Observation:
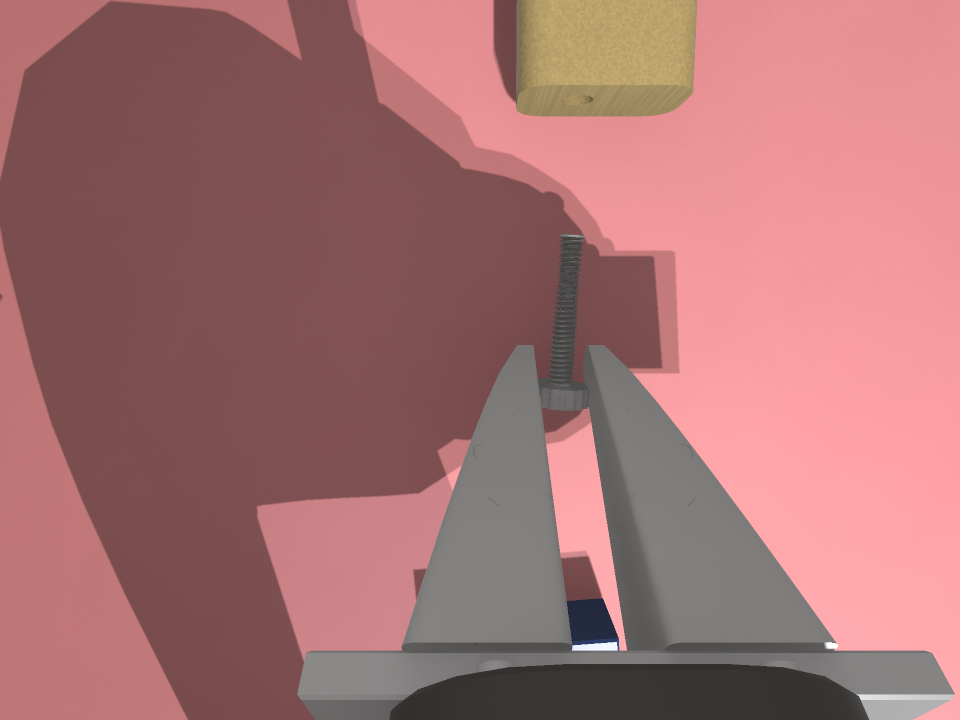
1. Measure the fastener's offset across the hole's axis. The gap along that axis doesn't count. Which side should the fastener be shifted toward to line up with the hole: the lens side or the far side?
the lens side
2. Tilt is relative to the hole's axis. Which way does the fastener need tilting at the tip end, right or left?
Left
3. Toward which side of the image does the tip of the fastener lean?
Right
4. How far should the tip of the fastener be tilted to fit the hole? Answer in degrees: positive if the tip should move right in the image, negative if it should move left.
-3.4°
